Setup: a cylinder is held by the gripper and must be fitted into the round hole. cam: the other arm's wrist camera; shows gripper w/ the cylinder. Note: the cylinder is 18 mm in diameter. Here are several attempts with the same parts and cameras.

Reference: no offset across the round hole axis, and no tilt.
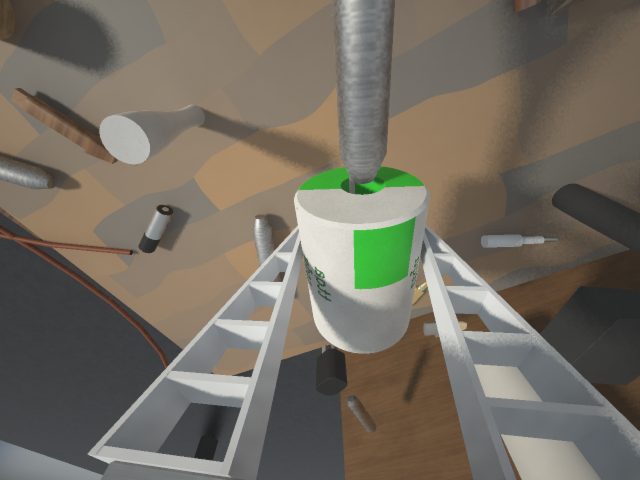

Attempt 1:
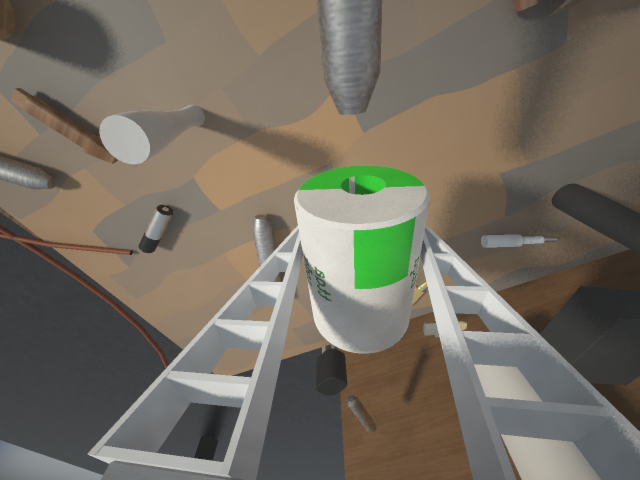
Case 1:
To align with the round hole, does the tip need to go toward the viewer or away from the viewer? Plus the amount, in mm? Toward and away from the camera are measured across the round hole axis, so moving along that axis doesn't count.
away, 5.2 mm

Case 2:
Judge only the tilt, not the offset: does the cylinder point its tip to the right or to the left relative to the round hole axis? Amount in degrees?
right, 1 degree
